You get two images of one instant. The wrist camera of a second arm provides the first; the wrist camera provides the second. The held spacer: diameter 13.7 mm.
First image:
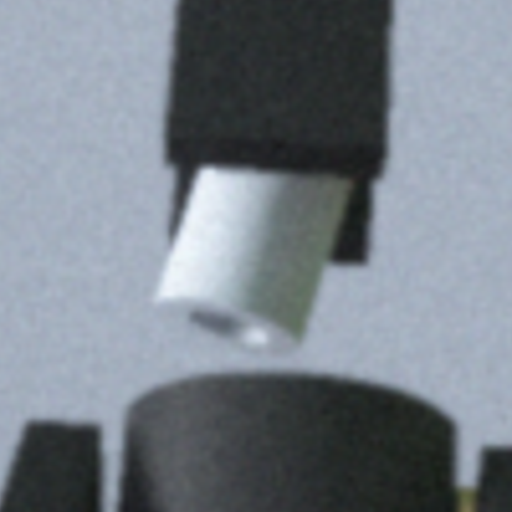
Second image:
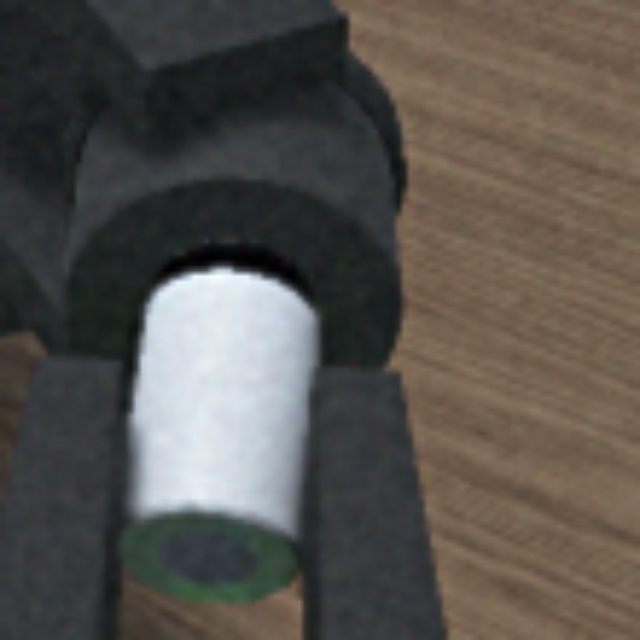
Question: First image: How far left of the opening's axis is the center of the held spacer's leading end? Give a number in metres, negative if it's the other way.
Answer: 0.0062
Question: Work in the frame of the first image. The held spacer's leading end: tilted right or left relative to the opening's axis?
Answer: Left
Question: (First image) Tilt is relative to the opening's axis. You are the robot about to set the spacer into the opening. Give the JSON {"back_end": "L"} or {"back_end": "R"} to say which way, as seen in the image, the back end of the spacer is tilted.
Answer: {"back_end": "R"}
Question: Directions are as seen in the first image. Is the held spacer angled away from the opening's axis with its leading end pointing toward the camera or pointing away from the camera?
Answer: Away
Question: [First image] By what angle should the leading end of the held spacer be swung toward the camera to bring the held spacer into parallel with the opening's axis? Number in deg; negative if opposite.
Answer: 4
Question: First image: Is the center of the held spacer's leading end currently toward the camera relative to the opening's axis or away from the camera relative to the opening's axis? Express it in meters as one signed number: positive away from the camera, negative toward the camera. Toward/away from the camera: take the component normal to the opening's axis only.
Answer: 0.0000
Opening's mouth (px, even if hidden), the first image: (291, 425)
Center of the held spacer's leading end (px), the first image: (227, 327)
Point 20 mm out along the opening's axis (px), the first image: (301, 215)
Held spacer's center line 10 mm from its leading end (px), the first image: (260, 226)
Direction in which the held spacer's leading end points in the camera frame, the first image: [-0.30, 0.85, -0.44]
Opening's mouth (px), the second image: (231, 313)
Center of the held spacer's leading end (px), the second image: (232, 324)
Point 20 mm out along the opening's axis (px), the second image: (228, 487)
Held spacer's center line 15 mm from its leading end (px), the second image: (213, 492)
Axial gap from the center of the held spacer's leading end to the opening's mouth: 0.0086 m
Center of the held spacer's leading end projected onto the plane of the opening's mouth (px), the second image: (233, 256)
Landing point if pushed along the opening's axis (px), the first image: (221, 420)
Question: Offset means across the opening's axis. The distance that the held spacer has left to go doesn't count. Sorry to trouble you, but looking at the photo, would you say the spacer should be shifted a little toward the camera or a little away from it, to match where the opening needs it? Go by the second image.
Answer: away
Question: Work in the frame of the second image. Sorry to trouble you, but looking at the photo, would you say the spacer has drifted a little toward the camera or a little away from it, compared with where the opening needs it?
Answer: toward
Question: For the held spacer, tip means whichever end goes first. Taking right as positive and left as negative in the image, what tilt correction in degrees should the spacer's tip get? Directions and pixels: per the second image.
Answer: -4°
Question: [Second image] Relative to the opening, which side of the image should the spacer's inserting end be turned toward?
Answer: Left
